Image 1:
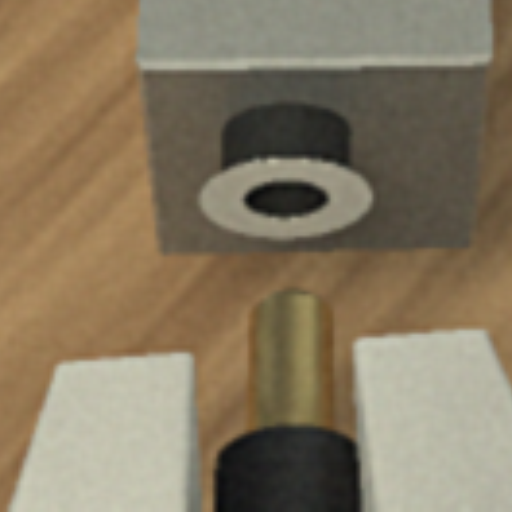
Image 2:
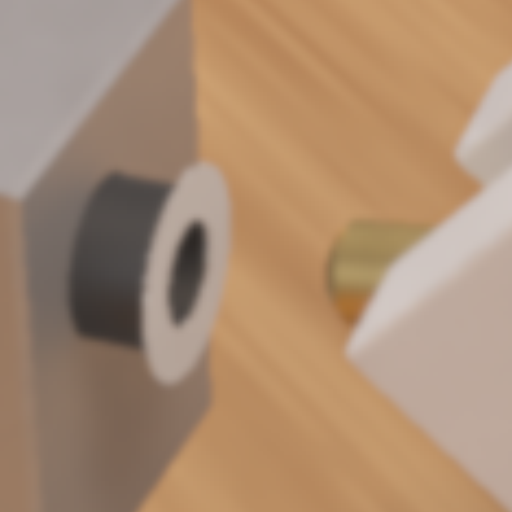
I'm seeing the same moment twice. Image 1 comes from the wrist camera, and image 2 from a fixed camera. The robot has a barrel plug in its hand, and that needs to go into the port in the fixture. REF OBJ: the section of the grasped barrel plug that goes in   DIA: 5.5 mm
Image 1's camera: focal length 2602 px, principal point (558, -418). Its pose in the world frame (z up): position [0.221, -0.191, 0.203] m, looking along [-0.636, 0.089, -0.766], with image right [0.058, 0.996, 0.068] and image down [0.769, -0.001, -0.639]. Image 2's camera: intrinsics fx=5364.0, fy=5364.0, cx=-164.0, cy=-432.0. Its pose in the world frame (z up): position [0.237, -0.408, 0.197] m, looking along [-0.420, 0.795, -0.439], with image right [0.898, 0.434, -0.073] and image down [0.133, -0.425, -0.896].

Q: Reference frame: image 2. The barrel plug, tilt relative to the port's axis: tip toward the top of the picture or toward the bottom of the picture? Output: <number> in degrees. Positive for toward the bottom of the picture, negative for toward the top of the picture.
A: 6
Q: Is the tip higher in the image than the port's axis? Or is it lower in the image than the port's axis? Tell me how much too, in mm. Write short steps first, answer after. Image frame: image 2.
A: Tip at (340, 270), port at (187, 272)
Gap along the axis ≈ 8.4 mm
Pushed straight in, it lands at (189, 240)
Its miss has a component of 31.8 px toward the top of the picture
Scale that way ≈ 19.38 px/mm
Offset = 31.8 / 19.38 = 1.6 mm
Answer: Higher, 1.6 mm
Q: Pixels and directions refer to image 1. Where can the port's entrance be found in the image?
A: (286, 199)
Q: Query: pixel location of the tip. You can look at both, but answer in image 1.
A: (291, 305)
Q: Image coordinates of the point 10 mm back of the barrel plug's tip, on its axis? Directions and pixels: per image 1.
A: (290, 448)
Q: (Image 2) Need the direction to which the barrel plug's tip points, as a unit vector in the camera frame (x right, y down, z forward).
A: [-0.88, -0.02, 0.47]
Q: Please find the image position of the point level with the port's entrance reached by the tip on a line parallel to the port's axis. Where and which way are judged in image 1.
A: (292, 187)
